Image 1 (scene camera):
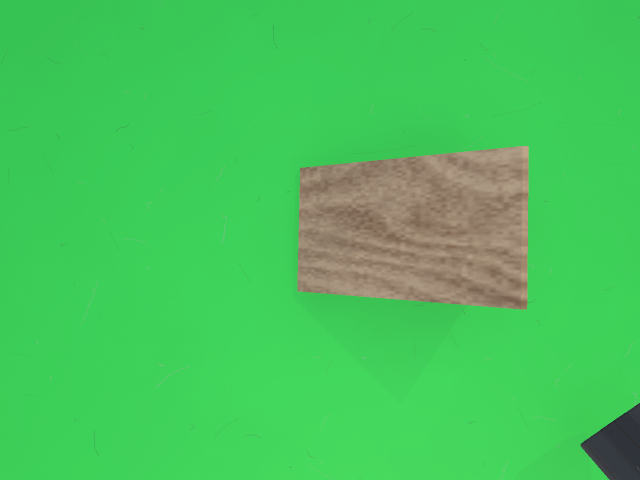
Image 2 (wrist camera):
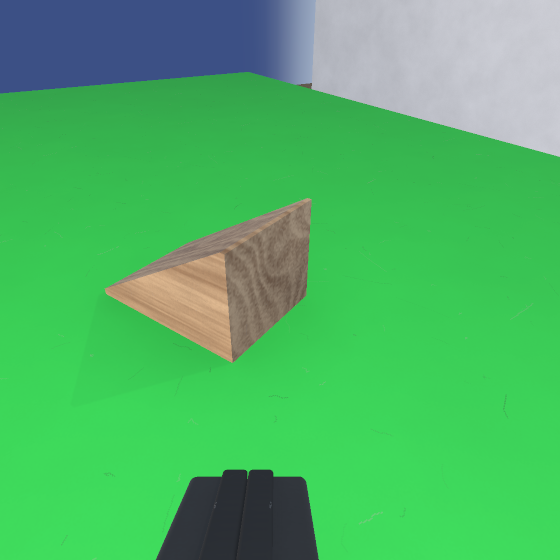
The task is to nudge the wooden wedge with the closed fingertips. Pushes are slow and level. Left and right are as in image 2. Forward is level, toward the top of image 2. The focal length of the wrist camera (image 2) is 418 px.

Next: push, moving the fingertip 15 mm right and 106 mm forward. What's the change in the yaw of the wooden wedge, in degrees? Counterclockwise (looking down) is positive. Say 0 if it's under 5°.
15

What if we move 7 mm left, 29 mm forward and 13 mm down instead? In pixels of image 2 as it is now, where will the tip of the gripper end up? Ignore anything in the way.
(232, 429)

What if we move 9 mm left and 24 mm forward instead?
(222, 416)

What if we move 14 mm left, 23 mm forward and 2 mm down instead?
(204, 426)
